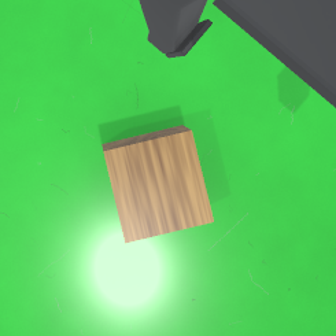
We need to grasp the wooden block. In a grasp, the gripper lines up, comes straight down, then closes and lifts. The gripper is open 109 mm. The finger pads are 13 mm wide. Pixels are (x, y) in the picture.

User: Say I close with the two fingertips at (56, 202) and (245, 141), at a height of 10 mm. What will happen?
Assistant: It's held firmly, and lifts cleanly.
